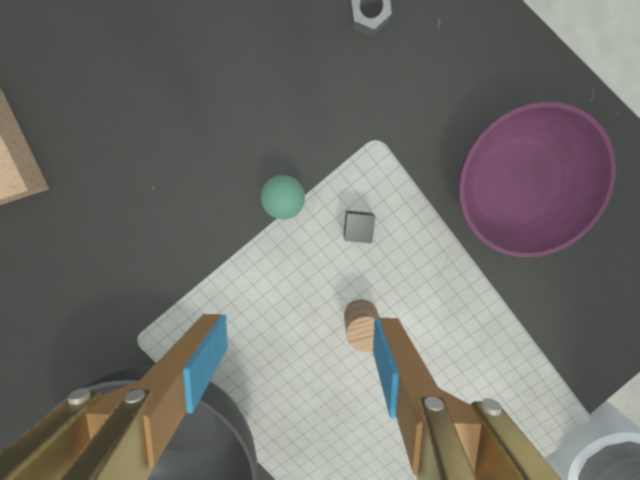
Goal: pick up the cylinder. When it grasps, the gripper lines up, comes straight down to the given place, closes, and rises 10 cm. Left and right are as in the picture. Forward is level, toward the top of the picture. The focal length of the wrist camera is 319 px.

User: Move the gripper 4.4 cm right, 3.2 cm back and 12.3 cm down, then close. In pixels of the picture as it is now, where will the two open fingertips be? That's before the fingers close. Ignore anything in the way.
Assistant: (325, 294) and (403, 296)

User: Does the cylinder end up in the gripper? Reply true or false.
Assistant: false
